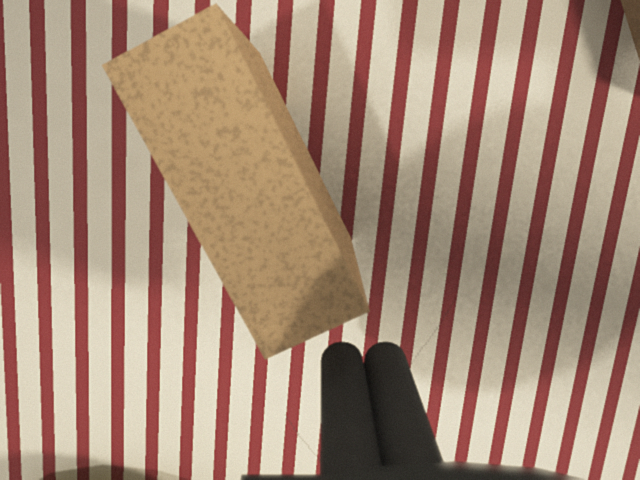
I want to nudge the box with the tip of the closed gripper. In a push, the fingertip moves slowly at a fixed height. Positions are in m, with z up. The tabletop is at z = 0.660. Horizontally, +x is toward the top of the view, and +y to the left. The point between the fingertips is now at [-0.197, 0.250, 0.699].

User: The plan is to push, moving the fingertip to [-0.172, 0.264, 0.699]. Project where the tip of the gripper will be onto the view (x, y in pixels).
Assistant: [303, 284]

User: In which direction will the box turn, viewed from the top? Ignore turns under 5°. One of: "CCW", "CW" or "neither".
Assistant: neither
